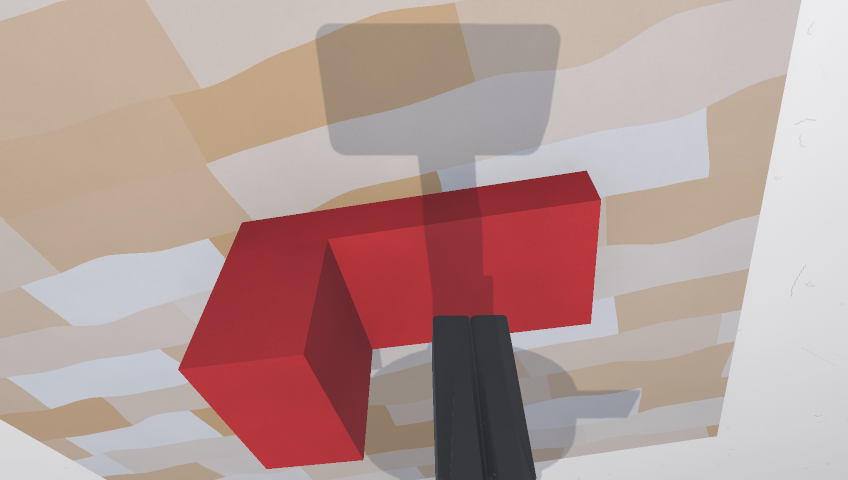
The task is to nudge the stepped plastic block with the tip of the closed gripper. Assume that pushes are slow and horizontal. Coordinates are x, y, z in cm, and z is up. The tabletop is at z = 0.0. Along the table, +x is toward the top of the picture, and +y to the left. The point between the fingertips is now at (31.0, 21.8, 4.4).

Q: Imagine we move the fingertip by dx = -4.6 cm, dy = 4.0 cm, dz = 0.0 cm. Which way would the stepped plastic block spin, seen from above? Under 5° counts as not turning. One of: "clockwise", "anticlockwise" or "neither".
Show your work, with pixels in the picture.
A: The push goes from (467, 337) to (332, 429).
In the picture, it goes mostly left.
The center of mass is at (371, 308). Projected to the push's height, it's at (364, 377).
The push's line passes below the center of mass.
Pushing left, below the center of mass, turns it clockwise.
Answer: clockwise

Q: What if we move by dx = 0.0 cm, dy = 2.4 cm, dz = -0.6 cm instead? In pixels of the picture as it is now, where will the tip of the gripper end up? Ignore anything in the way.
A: (374, 319)

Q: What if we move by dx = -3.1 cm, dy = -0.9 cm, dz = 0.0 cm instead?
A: (491, 401)

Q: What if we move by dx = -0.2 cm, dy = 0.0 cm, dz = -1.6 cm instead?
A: (461, 295)

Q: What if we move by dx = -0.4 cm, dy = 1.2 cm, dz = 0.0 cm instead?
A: (421, 346)
